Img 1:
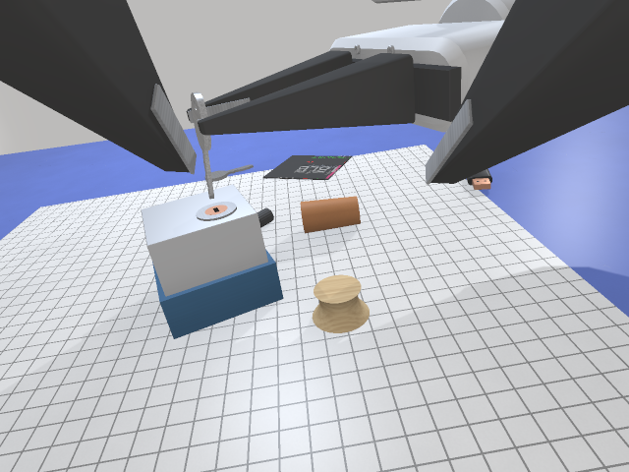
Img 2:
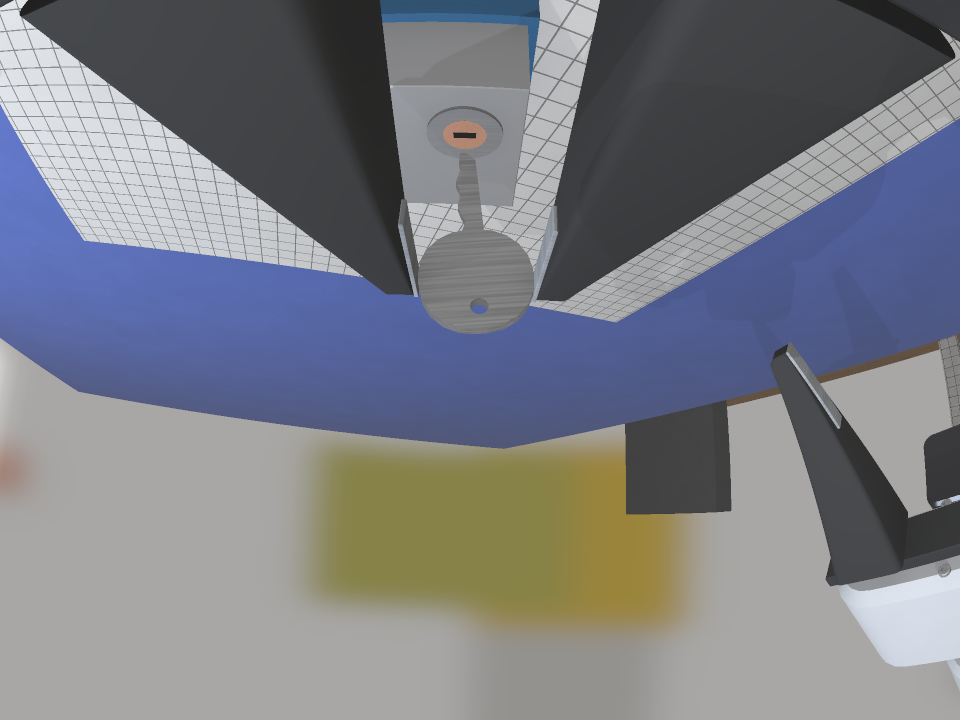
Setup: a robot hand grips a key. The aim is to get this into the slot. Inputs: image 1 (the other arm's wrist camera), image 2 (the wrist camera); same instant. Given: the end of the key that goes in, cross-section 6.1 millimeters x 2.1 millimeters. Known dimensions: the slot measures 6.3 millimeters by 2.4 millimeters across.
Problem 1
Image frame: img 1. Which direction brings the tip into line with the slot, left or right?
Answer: right

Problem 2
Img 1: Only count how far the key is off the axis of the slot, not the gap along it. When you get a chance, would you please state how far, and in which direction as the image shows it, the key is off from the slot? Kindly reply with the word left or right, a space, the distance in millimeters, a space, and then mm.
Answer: left 0.7 mm

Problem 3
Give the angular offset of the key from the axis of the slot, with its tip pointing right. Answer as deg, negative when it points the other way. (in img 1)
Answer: -6.4

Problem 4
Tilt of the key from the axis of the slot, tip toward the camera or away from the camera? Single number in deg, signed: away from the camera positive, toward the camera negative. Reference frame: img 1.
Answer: 6.5

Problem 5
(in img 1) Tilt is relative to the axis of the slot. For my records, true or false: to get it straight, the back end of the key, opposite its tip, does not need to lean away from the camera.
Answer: False
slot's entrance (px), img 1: x=216, y=210
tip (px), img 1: x=211, y=198
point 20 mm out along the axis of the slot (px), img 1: x=206, y=174
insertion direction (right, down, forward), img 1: [0.14, 0.88, 0.46]
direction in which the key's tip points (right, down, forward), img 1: [-0.01, 0.85, 0.53]
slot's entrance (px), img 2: x=464, y=135
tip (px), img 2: x=463, y=155
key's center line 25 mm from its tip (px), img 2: x=470, y=227
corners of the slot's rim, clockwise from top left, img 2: x=453, y=132, x=476, y=132, x=476, y=138, x=453, y=137
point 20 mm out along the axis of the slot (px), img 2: x=460, y=192
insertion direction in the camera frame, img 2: [0.03, -0.96, 0.28]
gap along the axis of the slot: 7.1 mm
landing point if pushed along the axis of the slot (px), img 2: x=464, y=136
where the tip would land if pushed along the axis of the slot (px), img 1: x=214, y=210

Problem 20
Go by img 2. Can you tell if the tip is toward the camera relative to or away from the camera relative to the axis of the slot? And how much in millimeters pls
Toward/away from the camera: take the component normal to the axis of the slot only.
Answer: away, 0.7 mm

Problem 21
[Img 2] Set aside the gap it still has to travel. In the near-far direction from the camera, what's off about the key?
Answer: It's too far from the camera.

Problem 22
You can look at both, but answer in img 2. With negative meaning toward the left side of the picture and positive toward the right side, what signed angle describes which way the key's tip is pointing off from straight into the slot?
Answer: -6.8°

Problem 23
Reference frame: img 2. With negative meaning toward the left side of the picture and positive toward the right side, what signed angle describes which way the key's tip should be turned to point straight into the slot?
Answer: +6.8°
